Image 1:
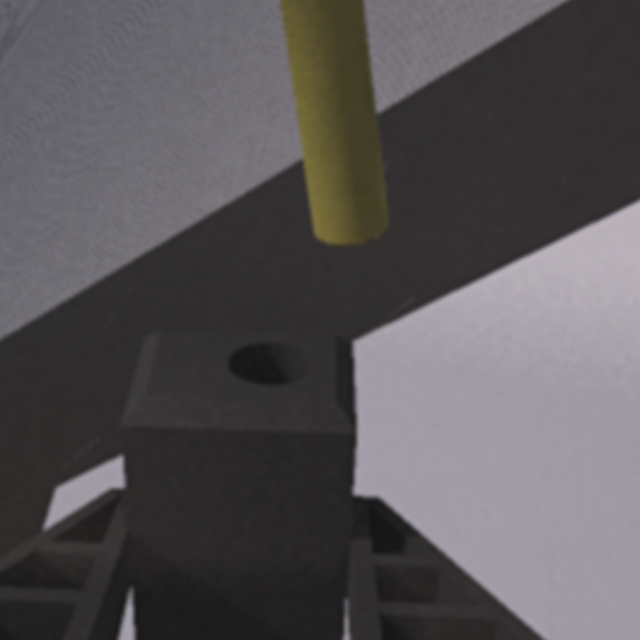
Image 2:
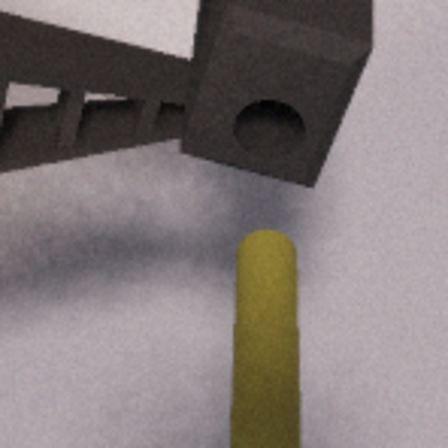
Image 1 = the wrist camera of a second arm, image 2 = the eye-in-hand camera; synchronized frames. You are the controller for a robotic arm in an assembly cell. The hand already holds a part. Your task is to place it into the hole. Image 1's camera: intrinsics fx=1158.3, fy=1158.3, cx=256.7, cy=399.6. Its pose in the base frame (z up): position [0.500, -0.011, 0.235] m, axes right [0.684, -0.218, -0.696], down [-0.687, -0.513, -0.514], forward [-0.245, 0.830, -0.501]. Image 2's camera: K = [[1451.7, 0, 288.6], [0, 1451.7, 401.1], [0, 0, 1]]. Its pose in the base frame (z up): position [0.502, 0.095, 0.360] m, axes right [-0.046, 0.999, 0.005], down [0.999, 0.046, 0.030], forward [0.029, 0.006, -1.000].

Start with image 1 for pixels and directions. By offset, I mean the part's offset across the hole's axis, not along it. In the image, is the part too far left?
No

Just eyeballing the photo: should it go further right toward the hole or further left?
It should go further left.

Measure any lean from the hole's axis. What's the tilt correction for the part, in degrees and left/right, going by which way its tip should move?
10° left

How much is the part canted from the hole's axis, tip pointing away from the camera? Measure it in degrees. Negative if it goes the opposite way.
1

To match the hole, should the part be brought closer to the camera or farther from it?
Closer

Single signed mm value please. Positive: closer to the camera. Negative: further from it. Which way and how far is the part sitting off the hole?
-3
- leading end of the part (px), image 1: (352, 232)
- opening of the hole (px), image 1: (270, 363)
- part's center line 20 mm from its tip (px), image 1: (326, 34)
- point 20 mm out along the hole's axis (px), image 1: (273, 183)
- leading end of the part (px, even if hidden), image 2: (266, 252)
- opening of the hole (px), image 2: (269, 129)
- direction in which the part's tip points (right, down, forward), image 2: [-0.01, -0.62, 0.79]
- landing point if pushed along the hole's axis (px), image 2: (270, 181)
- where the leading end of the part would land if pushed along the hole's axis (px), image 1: (345, 353)

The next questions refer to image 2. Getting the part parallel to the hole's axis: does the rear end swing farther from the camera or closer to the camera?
farther

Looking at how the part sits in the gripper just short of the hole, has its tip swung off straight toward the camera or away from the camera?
Its tip has swung 10° away from the camera.

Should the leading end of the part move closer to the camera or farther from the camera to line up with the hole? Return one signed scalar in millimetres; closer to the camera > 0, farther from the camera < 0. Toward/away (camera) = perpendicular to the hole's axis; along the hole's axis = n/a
8
